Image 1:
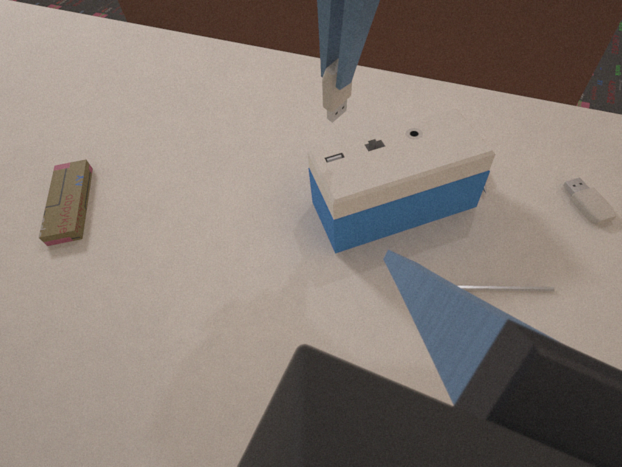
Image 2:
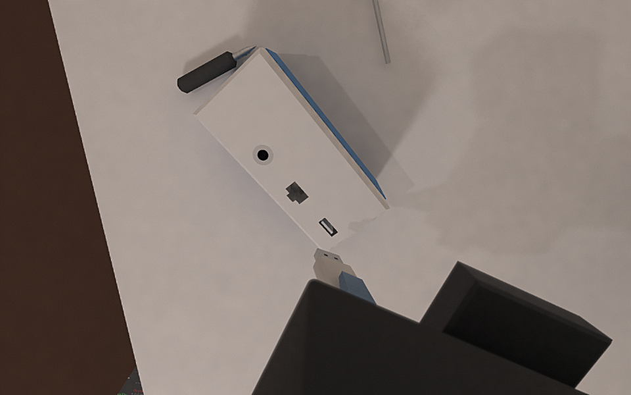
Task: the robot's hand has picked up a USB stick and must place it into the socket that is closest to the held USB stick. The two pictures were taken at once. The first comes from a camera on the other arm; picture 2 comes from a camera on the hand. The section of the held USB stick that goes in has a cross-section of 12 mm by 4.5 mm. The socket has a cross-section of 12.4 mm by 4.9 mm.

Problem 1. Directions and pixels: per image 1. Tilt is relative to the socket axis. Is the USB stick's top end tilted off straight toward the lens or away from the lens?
Toward the lens, 13 degrees.

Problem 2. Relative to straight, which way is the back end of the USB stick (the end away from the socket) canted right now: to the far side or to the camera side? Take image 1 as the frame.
Camera side

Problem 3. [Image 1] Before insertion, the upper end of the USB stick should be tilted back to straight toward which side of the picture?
Left

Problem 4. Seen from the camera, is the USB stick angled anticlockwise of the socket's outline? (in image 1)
Yes

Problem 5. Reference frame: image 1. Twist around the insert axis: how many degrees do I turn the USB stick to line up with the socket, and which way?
26°, clockwise
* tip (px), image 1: [336, 114]
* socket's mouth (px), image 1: [334, 157]
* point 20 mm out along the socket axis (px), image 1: [333, 133]
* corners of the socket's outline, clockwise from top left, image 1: [324, 157], [342, 152], [345, 157], [326, 162]
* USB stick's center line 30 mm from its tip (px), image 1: [337, 77]
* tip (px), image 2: [326, 255]
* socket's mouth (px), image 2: [328, 227]
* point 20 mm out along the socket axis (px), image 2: [328, 244]
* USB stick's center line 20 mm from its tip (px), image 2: [336, 276]
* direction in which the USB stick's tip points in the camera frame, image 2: [-0.19, -0.27, 0.94]
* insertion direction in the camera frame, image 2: [0.01, -0.38, 0.93]
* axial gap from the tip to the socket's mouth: 33.2 mm
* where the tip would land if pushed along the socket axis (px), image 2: [325, 224]
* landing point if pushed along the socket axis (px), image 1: [338, 156]

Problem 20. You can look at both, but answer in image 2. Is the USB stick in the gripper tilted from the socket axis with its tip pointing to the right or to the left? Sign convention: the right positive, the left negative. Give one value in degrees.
-12

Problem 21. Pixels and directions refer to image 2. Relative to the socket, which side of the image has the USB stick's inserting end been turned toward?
Left
